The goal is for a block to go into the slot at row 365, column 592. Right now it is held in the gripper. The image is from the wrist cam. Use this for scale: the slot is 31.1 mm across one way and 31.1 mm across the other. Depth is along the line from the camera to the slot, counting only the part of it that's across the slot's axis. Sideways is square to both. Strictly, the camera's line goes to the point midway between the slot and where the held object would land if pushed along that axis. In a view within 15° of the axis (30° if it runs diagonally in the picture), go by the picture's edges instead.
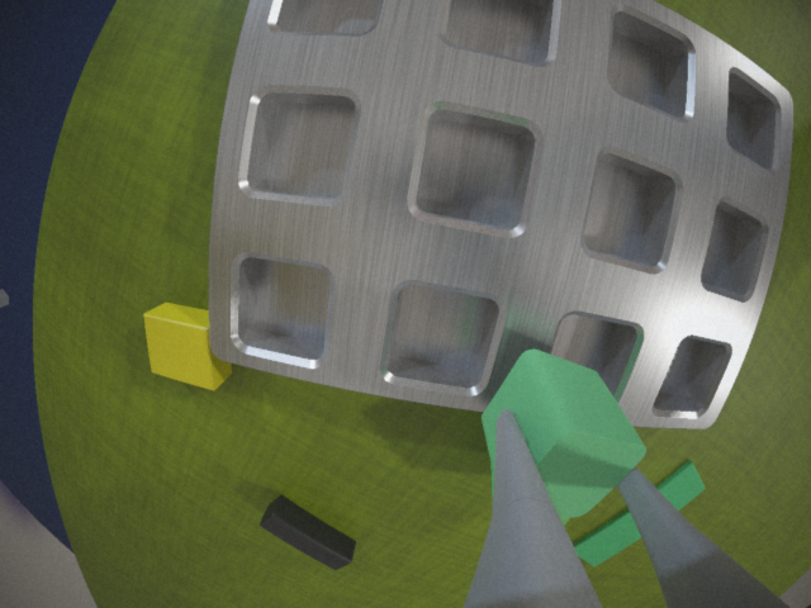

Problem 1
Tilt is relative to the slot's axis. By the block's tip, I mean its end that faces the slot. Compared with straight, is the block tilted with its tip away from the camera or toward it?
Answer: It's tilted with its tip toward the camera.
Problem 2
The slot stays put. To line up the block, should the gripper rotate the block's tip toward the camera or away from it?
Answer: Rotate the tip 8° away from the camera.
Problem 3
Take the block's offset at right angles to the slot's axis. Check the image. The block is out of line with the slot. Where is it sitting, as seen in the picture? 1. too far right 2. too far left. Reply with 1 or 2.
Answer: 2
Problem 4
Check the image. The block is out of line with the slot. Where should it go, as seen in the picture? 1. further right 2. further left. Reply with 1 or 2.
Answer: 1
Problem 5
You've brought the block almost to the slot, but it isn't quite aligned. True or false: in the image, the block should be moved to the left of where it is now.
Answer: False
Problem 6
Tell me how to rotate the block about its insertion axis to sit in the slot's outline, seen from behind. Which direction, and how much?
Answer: Counterclockwise, 12 degrees
